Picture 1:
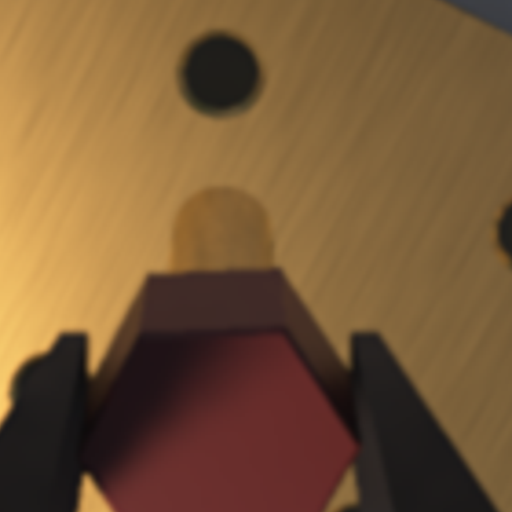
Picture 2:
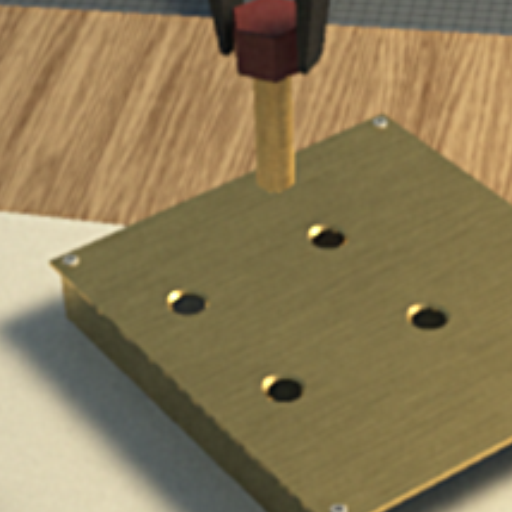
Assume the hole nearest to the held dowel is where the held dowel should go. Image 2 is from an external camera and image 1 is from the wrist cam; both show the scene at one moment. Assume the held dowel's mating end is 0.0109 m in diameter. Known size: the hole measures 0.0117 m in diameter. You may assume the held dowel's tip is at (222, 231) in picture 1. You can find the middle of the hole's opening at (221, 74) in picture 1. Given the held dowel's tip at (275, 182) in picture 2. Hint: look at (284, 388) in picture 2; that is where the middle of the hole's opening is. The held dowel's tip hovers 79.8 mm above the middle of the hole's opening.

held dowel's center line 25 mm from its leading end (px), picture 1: (220, 313)
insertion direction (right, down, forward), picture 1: [0.00, -0.16, 0.99]
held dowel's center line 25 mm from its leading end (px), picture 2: (273, 110)
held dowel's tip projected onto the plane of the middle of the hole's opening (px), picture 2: (283, 388)
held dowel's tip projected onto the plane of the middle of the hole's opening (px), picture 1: (221, 71)
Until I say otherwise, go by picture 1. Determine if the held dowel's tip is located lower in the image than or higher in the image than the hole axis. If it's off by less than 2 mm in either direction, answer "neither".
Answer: neither
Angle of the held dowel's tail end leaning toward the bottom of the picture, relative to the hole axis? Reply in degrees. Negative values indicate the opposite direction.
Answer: 0
